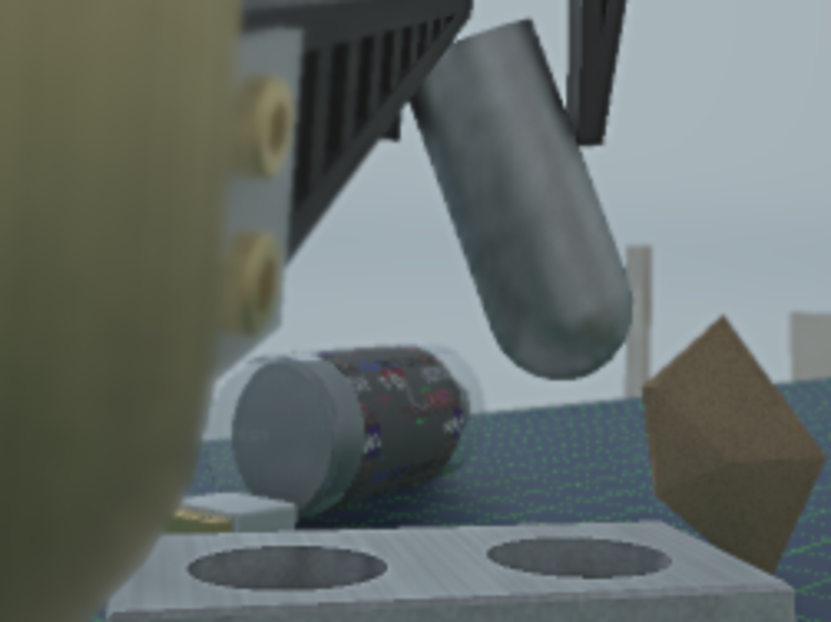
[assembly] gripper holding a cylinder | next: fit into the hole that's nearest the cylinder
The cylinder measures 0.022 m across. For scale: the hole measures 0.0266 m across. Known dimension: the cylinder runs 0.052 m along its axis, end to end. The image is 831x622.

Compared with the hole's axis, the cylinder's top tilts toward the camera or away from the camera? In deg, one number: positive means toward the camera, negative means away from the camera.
+8
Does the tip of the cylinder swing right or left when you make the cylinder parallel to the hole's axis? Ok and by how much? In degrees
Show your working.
Tip at (585, 373)
50 mm back along its center line: (470, 59)
If it were straight, that would be at (590, 43)
The difference has a component of 118.2 px left
At about 6.45 px/mm, that's 118.2 / 6.45 = 18.3 mm
Its top leans asin(18.3 / 50) = 21° that way, so its tip points right
Final answer: left, 21 degrees
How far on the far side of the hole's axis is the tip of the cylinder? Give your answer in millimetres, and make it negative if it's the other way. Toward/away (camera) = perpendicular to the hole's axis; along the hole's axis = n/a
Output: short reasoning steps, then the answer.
Tip at (585, 373), hole at (579, 556)
Gap along the axis ≈ 25.0 mm
Pushed straight in, it lands at (582, 553)
Its miss has a component of 2.9 px away from the camera
Scale that way ≈ 1.5 px/mm
Offset = 2.9 / 1.5 = 1.9 mm
Final answer: +1.9
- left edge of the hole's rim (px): (486, 552)
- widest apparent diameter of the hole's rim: 185 px
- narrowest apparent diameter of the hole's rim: 40 px
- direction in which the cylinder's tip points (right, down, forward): [0.35, 0.93, -0.09]
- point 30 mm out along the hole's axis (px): (582, 340)
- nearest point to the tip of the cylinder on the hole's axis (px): (582, 374)
